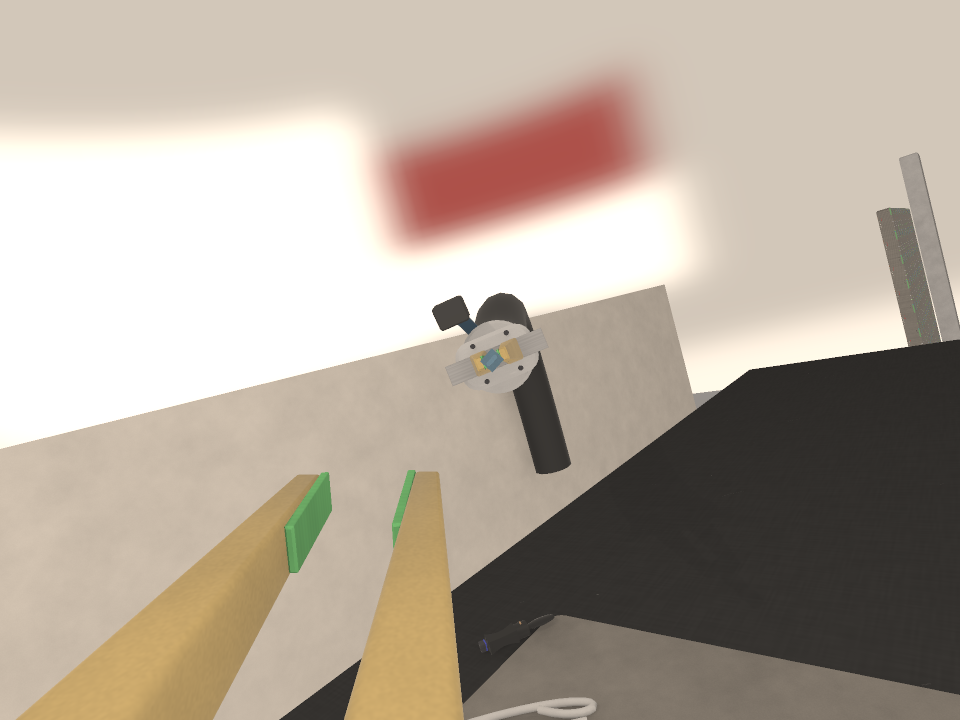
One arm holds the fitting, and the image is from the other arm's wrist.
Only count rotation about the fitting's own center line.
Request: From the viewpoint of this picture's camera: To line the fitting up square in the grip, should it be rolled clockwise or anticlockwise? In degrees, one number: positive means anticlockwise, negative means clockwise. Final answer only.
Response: -26
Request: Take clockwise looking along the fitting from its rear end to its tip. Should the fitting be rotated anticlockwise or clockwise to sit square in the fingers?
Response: anticlockwise
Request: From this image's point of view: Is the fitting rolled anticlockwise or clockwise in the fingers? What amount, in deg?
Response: anticlockwise, 26 deg
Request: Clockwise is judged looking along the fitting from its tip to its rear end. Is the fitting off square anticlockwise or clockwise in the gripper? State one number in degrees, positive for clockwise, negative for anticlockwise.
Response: -26
